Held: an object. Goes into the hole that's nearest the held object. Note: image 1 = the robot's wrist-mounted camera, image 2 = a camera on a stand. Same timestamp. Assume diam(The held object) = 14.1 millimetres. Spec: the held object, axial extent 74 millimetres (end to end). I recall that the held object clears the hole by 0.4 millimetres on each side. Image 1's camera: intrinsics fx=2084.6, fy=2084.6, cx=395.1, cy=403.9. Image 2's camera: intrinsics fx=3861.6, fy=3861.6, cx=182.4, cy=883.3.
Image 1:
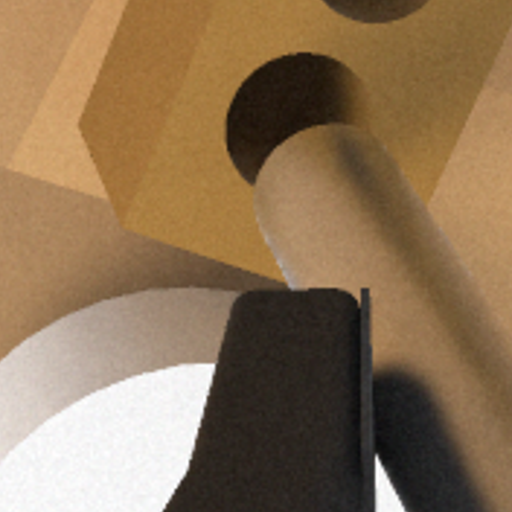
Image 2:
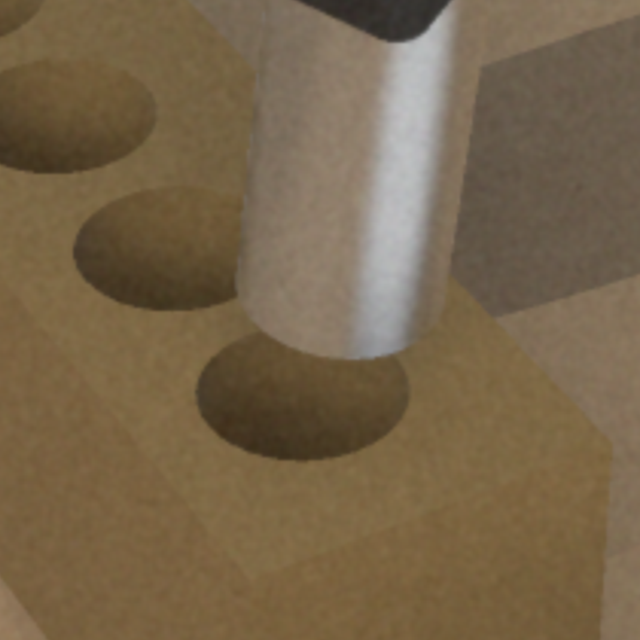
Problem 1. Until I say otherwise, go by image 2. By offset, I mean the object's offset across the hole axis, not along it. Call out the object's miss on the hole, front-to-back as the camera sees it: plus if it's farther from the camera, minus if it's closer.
-2 mm
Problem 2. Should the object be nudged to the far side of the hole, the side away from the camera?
Yes
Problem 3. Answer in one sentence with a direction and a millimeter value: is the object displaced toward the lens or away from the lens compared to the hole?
It is displaced 2 mm toward the lens.
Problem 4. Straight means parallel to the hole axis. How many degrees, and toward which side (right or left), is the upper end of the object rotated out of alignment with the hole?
5.5° to the right
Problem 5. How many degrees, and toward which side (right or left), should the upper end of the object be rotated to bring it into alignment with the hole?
5.5° to the left
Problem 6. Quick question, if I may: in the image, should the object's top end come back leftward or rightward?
It should come back 5.5° leftward.
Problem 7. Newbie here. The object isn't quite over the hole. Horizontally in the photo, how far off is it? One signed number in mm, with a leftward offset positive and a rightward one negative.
-3 mm
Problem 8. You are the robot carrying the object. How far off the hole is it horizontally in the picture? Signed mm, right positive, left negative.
+3 mm
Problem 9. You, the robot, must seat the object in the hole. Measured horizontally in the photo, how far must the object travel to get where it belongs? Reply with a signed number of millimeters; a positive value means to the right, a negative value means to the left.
-3 mm
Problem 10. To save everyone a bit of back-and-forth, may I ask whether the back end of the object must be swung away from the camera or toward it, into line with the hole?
Away
